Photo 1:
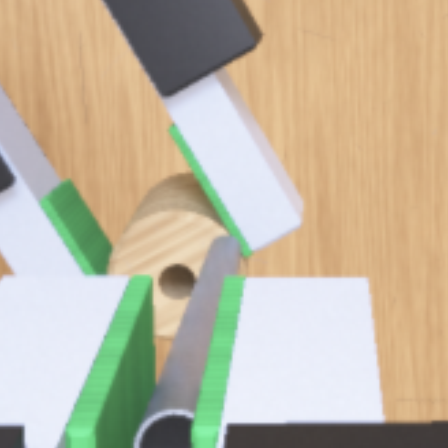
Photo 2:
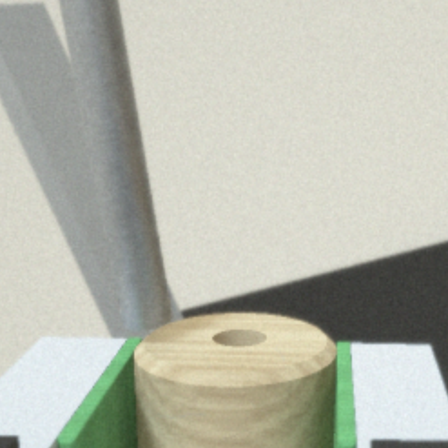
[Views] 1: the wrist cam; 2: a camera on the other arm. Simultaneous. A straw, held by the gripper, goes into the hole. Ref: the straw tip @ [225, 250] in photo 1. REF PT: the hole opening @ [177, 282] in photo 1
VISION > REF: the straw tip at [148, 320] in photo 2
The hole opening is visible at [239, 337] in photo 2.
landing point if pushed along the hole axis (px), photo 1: [226, 247]
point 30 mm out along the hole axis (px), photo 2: [238, 127]
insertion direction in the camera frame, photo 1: [-0.10, -0.22, 0.97]
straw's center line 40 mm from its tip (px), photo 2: [93, 22]
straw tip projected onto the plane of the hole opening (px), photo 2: [148, 338]
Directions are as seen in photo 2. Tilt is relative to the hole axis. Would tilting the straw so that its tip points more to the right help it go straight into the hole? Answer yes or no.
no
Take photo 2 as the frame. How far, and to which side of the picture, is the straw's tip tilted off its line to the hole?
7° to the right
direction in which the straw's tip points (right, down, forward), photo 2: [0.05, 0.92, 0.38]
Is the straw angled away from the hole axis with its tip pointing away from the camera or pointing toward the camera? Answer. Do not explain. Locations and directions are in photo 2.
away
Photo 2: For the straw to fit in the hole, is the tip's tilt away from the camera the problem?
Yes
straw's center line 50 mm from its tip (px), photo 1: [216, 287]
